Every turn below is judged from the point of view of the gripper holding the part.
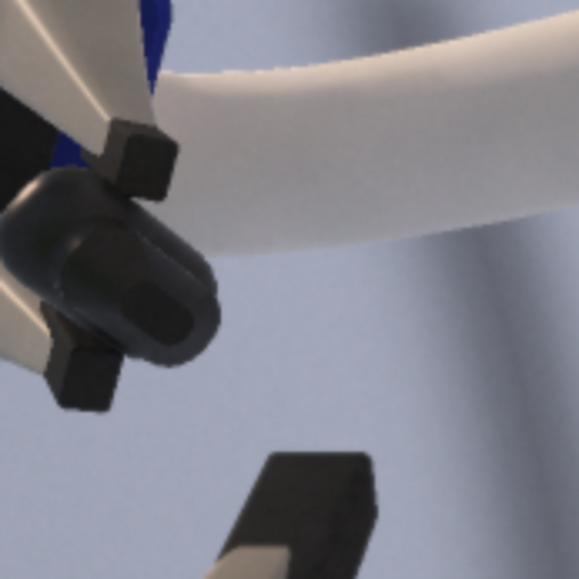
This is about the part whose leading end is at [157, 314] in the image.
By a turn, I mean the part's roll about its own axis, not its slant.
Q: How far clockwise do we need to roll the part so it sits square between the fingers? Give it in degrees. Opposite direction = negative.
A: 28
